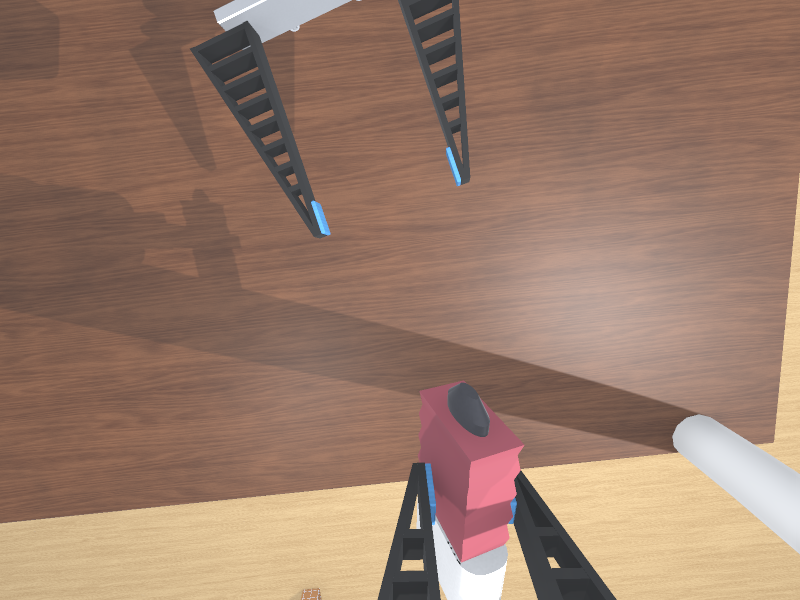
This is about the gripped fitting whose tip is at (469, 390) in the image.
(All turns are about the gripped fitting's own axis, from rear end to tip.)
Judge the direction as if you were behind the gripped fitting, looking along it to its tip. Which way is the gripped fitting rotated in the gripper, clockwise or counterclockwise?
Clockwise
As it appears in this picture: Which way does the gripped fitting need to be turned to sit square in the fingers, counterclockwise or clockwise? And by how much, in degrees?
Clockwise, 20°
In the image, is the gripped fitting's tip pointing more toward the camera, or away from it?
Toward
